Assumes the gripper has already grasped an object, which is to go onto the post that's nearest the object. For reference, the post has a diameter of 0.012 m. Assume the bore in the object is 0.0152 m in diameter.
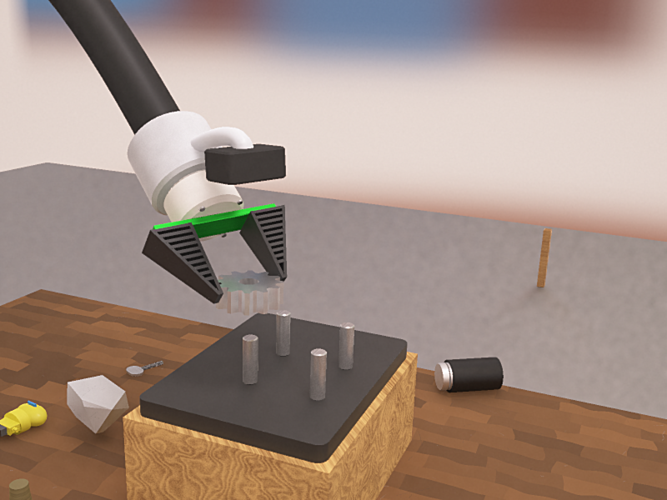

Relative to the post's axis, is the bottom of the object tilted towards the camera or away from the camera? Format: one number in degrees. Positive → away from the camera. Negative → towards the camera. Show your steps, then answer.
If it were straight, the object would be seen about 69° from end-on
It's seen about 69° from end-on
Its upper end leans 69 - 69 = 0°
Answer: 0

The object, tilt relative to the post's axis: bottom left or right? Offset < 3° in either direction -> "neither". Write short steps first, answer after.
Bottom at (248, 302)
10 mm back along its center line: (248, 290)
If it were straight, that would be at (248, 290)
The difference has a component of 0.1 px right
At about 1.31 px/mm, that's 0.1 / 1.31 = 0.1 mm
Its upper end leans asin(0.1 / 10) = 1° that way, so its bottom points left
Answer: neither

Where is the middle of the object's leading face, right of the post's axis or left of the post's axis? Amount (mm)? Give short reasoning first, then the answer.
Bottom at (248, 302), post at (250, 337)
Gap along the axis ≈ 28.9 mm
Pushed straight on, it lands at (248, 336)
Its miss has a component of 1.7 px left
Scale that way ≈ 1.28 px/mm
Offset = 1.7 / 1.28 = 1.3 mm
Answer: left, 1.3 mm

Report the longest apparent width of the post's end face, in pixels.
13 px

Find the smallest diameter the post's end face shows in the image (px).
5 px

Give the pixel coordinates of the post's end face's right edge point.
(256, 337)

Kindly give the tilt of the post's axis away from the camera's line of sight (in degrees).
66°

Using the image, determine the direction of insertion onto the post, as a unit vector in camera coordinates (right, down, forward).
[-0.03, 0.96, 0.29]
